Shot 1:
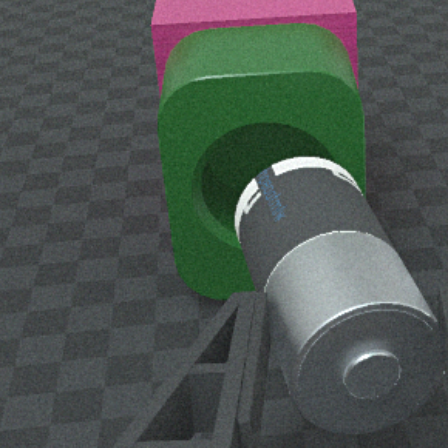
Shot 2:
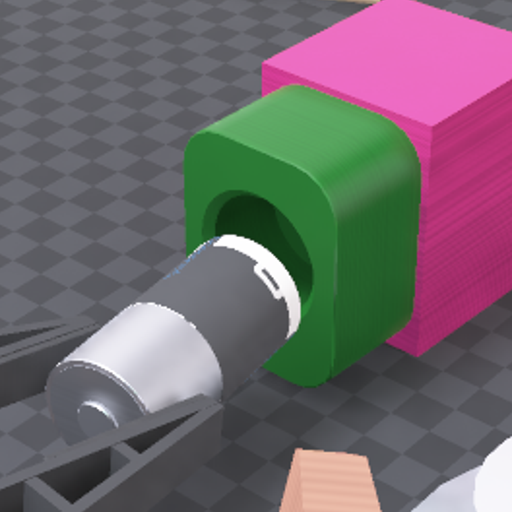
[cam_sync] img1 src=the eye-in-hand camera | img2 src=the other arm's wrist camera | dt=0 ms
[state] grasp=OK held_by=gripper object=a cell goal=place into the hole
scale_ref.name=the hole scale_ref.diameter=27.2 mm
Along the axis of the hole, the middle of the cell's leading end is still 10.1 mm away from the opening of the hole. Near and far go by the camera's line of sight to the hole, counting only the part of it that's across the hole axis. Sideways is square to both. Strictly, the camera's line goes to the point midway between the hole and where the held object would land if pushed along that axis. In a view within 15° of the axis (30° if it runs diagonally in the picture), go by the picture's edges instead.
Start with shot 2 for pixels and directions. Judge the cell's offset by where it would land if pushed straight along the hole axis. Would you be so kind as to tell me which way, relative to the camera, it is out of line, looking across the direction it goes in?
Toward the camera

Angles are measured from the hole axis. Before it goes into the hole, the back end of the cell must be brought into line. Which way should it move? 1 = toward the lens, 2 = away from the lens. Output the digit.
2

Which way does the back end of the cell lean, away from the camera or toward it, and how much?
Toward the camera, 7 degrees.

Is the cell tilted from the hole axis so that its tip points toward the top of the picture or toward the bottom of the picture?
up

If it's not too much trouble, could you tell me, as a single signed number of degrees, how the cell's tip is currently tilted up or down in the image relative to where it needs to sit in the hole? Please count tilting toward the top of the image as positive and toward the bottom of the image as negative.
+7°
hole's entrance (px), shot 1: (266, 189)
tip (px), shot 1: (298, 213)
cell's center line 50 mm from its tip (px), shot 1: (370, 371)
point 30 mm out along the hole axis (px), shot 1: (271, 270)
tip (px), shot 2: (246, 291)
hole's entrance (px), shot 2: (256, 258)
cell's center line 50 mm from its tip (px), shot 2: (100, 421)
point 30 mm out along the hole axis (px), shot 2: (155, 320)
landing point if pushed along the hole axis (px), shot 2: (279, 271)
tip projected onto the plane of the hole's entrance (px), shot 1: (296, 189)

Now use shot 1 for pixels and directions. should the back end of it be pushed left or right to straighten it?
left

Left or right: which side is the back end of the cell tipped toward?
Right
